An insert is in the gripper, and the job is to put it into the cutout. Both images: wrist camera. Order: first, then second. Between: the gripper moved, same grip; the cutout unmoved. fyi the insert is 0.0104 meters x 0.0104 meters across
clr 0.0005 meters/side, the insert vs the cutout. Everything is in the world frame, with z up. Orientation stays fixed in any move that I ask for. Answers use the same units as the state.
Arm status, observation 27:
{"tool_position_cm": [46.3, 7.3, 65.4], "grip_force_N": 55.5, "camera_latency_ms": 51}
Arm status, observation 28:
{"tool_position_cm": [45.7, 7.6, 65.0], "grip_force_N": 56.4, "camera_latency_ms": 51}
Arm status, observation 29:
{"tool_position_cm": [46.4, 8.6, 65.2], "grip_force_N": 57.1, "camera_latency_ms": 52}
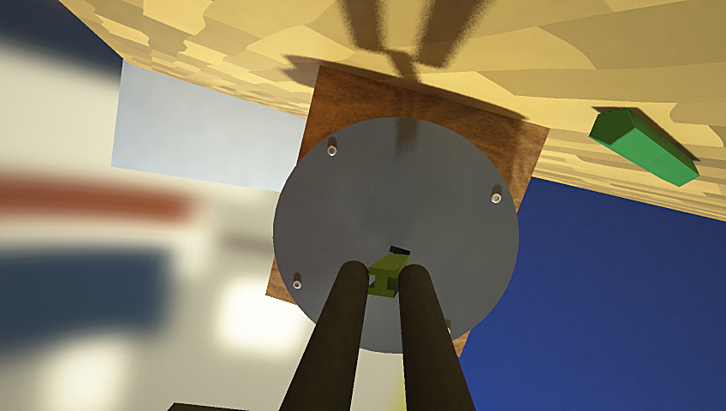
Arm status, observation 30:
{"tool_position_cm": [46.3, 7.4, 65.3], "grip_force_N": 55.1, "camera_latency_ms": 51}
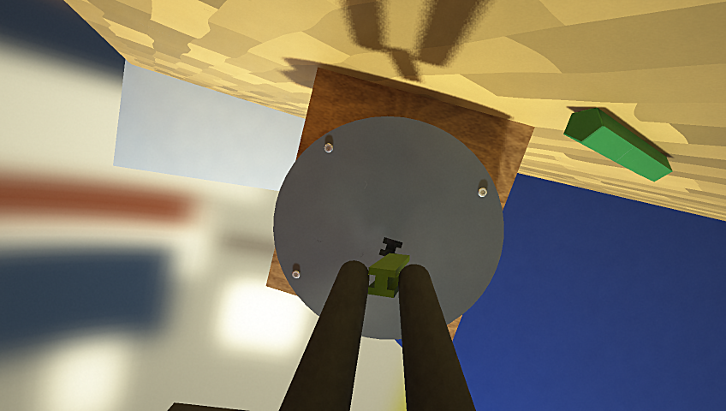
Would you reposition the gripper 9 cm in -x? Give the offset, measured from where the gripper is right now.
[-9.0, 0.0, 0.0]
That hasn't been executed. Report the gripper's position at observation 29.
[46.4, 8.6, 65.2]
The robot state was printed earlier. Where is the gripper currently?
[46.3, 7.4, 65.3]
